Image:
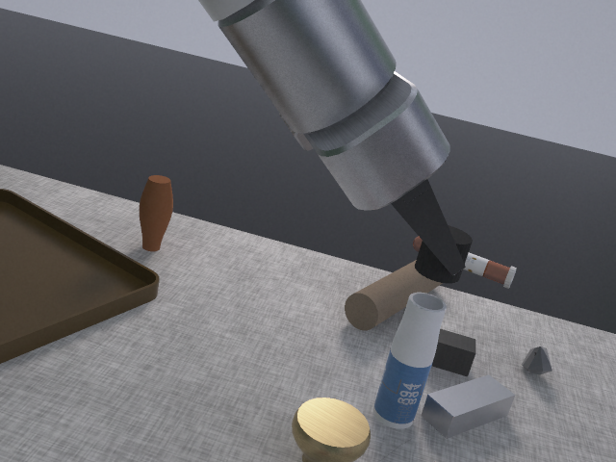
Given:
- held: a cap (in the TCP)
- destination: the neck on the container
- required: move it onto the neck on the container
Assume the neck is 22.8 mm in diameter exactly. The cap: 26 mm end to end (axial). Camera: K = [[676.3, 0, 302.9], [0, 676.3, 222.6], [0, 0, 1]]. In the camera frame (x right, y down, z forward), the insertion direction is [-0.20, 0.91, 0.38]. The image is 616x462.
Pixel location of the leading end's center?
(436, 272)
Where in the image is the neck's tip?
(427, 301)
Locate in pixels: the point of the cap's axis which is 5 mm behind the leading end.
(439, 264)
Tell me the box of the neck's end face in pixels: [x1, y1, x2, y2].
[410, 292, 446, 311]
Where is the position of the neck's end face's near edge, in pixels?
(425, 309)
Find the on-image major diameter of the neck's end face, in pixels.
37 px
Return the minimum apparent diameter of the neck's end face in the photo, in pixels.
16 px
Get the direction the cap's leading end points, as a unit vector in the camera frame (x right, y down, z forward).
[-0.21, 0.90, 0.38]
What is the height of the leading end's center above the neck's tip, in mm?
11.7 mm
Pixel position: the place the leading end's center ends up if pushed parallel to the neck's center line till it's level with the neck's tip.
(431, 288)
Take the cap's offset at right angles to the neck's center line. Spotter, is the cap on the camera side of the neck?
No
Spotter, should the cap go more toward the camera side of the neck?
Yes
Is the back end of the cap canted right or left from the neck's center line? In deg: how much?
Right, 1 degree
